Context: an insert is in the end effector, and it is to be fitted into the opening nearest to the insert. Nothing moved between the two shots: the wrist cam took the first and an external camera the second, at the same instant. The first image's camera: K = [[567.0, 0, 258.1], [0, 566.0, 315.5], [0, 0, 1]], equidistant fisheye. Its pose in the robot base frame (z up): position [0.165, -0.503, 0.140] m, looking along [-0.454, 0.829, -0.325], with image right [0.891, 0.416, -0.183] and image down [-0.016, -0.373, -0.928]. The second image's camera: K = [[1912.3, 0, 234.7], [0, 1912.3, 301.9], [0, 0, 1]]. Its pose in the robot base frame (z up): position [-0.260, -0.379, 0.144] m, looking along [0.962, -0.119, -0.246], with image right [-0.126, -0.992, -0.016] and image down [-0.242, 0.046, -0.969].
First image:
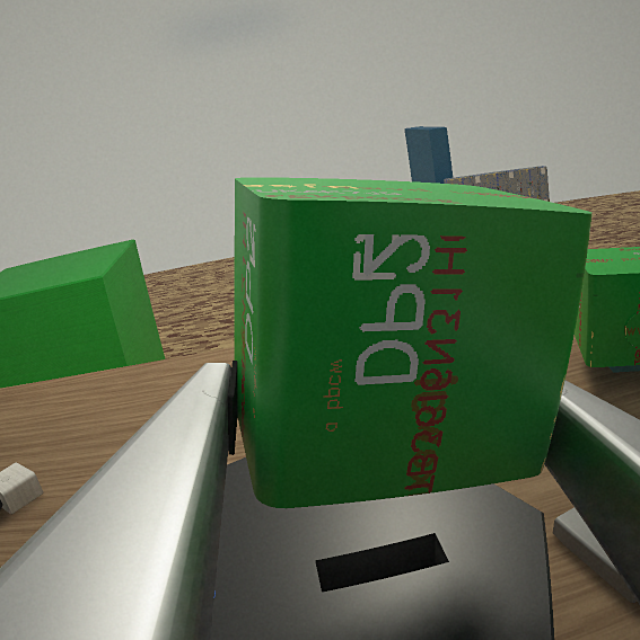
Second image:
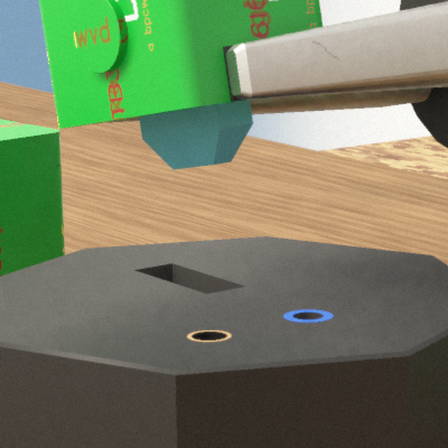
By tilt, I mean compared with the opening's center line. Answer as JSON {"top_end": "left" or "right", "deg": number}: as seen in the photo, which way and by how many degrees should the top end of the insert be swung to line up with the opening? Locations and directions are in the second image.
{"top_end": "right", "deg": 7}
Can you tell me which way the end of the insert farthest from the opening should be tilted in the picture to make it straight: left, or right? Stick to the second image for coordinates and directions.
Right
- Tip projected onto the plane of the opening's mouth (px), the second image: (204, 276)
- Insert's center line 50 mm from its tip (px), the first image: (399, 218)
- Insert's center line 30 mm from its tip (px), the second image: (180, 24)
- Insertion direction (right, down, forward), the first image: [0.18, 0.93, 0.33]
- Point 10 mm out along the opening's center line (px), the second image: (188, 232)
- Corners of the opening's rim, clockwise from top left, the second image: (133, 270), (172, 263), (246, 286), (206, 293)
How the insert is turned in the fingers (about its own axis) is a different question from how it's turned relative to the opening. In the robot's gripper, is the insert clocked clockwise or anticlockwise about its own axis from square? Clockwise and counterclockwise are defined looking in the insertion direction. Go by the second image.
Anticlockwise
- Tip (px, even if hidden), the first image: (372, 487)
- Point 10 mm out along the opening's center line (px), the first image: (378, 529)
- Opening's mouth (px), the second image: (189, 278)
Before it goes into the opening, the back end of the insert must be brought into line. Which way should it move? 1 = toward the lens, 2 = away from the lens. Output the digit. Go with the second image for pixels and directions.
1
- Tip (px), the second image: (201, 165)
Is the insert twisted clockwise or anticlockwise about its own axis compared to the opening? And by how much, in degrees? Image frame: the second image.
Anticlockwise, 4°
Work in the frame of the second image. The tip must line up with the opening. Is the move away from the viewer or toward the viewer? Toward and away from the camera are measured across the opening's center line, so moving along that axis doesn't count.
Toward
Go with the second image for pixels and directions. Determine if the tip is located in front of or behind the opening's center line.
Behind
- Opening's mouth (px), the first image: (381, 562)
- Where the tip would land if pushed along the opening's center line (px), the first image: (380, 573)
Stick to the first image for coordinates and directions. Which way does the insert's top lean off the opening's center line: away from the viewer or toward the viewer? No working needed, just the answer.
Away
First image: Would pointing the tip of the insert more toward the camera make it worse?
Yes
